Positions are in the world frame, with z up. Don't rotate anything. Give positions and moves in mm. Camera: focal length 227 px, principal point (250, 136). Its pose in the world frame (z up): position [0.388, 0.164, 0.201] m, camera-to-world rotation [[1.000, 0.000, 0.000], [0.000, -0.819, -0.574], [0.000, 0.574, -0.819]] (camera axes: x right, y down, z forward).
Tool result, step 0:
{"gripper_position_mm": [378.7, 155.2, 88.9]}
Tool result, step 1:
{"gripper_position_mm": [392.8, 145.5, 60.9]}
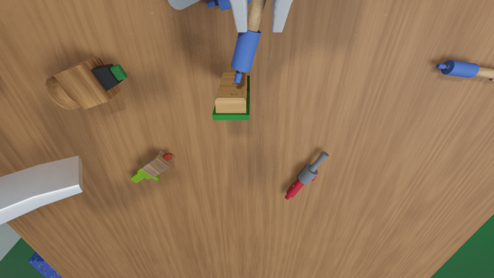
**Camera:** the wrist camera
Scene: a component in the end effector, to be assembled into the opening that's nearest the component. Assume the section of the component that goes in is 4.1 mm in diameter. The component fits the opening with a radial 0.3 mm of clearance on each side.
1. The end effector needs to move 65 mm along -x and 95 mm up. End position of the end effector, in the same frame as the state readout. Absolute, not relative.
[327.8, 145.5, 155.9]
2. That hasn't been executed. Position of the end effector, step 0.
[378.7, 155.2, 88.9]
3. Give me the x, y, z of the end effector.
[392.8, 145.5, 60.9]
